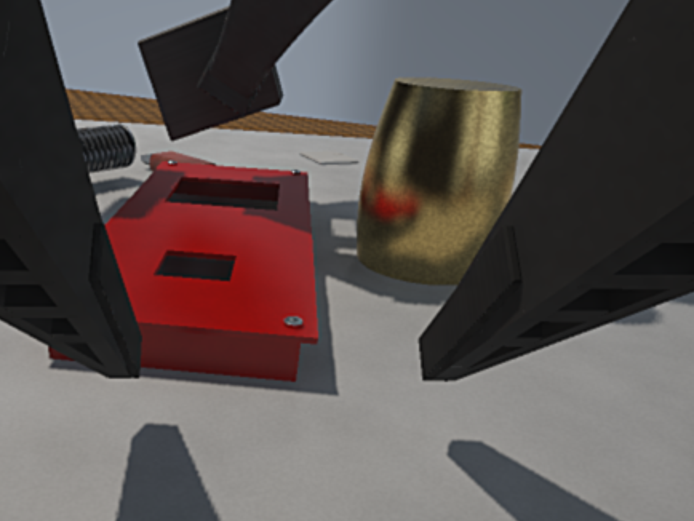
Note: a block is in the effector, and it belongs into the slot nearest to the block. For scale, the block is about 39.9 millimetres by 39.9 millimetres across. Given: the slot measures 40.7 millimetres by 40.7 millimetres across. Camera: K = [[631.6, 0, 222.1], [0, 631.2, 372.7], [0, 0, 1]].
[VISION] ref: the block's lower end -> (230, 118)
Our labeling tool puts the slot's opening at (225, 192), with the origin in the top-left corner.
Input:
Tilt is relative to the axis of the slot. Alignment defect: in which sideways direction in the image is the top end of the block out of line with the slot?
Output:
Left
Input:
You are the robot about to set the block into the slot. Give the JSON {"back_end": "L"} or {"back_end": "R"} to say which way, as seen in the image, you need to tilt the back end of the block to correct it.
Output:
{"back_end": "R"}
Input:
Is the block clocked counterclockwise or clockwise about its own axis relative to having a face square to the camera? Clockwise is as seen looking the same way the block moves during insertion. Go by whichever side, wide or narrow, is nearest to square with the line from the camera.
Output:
clockwise
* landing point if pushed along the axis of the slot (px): (226, 190)
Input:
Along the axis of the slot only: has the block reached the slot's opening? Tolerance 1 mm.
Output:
no
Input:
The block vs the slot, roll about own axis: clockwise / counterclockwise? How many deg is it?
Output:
0.0 degrees
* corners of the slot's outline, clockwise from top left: (181, 176), (280, 183), (277, 210), (163, 202)
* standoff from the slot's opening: 26.2 mm
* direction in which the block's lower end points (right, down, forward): [0.31, 0.86, 0.40]
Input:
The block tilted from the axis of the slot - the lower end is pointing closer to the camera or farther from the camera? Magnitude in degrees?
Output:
4.7 degrees closer
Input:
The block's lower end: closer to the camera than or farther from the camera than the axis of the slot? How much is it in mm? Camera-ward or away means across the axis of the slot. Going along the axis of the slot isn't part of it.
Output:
Unclear from this view: probably between 4.0 mm closer and 7.0 mm farther. A closer look or another angle would help.
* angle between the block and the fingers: 48.8 degrees
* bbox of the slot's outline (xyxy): [163, 176, 280, 210]
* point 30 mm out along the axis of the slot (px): (230, 108)
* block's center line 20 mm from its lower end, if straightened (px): (233, 58)
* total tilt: 21.3 degrees
